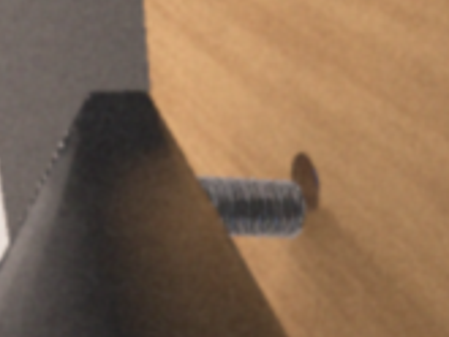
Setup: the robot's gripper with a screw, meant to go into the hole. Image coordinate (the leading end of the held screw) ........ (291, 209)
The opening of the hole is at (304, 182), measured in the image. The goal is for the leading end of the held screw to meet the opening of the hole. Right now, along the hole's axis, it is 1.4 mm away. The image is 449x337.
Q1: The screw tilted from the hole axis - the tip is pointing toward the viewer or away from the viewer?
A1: away
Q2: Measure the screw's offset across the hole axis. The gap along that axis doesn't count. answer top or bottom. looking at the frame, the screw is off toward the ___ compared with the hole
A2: bottom
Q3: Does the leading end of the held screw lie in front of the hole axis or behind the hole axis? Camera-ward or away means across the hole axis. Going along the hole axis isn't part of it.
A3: behind
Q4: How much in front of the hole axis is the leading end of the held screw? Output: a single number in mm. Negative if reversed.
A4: -3
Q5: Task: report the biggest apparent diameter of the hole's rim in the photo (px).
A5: 61
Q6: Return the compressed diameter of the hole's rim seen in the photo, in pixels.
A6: 28
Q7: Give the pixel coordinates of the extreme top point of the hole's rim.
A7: (299, 152)
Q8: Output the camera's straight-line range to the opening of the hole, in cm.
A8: 12.9 cm
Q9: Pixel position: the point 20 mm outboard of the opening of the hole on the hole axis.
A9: (171, 197)
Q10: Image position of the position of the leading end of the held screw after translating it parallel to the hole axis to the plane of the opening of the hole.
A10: (300, 208)
